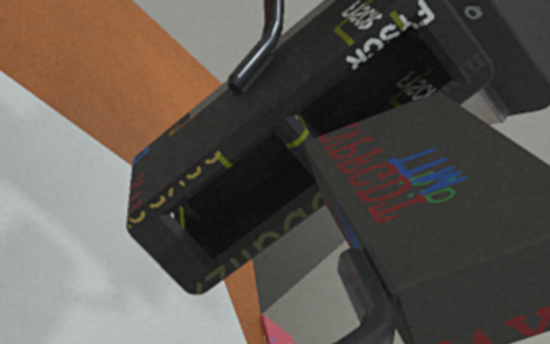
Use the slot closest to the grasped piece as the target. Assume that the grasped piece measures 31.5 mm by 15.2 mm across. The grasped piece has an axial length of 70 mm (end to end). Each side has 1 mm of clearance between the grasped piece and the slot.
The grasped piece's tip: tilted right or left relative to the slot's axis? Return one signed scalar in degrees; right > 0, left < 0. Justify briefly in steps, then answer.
Tip at (379, 147)
50 mm back along its center line: (462, 238)
If it were straight, that would be at (459, 248)
The difference has a component of 1.7 px right
At about 6.08 px/mm, that's 1.7 / 6.08 = 0.3 mm
Its tail end leans asin(0.3 / 50) = 0° that way
Final answer: 0
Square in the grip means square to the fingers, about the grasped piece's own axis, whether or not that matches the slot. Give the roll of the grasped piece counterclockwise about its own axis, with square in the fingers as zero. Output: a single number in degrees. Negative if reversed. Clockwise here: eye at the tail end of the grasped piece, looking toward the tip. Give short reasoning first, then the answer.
Across its tip, its midline runs from (315, 171) to (445, 122)
Square in the fingers, that would run from (312, 145) to (446, 149)
So it's rolled about 24° counterclockwise
Final answer: 24
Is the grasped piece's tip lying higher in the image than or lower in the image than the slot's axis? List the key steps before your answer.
Tip at (379, 147), slot at (375, 99)
Gap along the axis ≈ 11.2 mm
Pushed straight in, it lands at (366, 131)
Its miss has a component of 31.8 px down in the image
Scale that way ≈ 4.06 px/mm
Offset = 31.8 / 4.06 = 7.8 mm
Final answer: lower
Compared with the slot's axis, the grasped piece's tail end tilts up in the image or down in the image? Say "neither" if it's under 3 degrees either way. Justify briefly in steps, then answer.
Tip at (379, 147)
50 mm back along its center line: (462, 238)
If it were straight, that would be at (459, 248)
The difference has a component of 9.9 px up in the image
At about 5.5 px/mm, that's 9.9 / 5.5 = 1.8 mm
Its tail end leans asin(1.8 / 50) = 2° that way, so its tip points down in the image
Final answer: neither
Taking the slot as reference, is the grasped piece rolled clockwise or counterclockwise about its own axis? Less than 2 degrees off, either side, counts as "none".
clockwise
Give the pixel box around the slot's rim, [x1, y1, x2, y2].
[296, 25, 456, 169]
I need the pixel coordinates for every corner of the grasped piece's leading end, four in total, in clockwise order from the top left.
(305, 143), (437, 93), (453, 150), (324, 197)
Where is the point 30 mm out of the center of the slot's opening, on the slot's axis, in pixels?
(414, 141)
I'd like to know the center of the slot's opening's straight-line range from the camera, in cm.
18.9 cm
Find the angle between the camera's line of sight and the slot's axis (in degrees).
22 degrees
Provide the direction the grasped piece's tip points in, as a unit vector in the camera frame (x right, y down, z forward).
[0.01, -0.34, 0.94]
